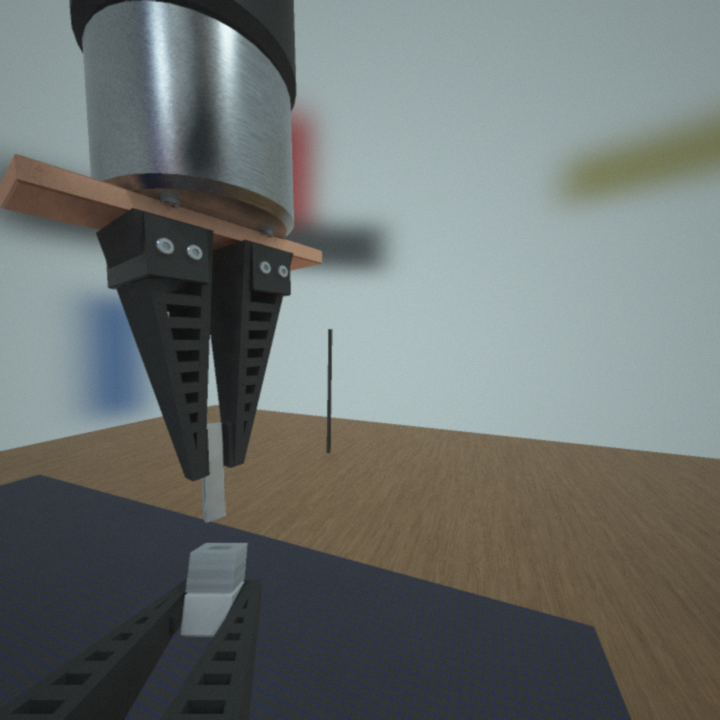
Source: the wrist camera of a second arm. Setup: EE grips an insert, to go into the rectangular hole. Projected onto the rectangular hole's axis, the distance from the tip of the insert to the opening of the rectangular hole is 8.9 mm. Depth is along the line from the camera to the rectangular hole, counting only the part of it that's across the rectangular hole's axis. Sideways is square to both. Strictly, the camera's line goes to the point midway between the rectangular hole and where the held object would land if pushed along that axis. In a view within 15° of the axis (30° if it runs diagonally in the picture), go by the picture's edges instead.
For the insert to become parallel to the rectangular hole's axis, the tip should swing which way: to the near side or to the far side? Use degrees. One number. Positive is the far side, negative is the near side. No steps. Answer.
-16

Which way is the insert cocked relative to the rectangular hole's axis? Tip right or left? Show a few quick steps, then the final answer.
Tip at (214, 517)
30 mm back along its center line: (211, 438)
If it were straight, that would be at (223, 434)
The difference has a component of 11.4 px left
At about 2.84 px/mm, that's 11.4 / 2.84 = 4.0 mm
Its tail end leans asin(4.0 / 30) = 8° that way, so its tip points right
Final answer: right

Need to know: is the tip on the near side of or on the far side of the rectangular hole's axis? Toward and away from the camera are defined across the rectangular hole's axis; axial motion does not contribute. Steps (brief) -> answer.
Tip at (214, 517), rectangular hole at (220, 547)
Gap along the axis ≈ 8.9 mm
Pushed straight in, it lands at (211, 543)
Its miss has a component of 5.0 px to the far side
Scale that way ≈ 0.77 px/mm
Offset = 5.0 / 0.77 = 6.5 mm
Final answer: far side

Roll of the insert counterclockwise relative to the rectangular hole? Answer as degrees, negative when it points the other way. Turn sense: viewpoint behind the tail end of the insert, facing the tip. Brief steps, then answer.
Across its tip, its midline runs from (204, 520) to (224, 513)
Matched to the rectangular hole, that would run from (205, 517) to (224, 517)
So it's rolled about 39° counterclockwise
Final answer: +39

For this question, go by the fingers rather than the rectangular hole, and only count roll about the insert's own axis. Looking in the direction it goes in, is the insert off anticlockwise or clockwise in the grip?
clockwise

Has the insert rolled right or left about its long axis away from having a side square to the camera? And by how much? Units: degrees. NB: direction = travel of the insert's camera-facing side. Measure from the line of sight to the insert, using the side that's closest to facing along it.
right, 14 degrees
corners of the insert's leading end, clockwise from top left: (203, 518), (223, 511), (226, 515), (205, 522)
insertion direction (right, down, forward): [0.00, 0.97, -0.26]
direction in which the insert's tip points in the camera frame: [0.02, 1.00, 0.05]
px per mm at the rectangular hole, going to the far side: 0.8
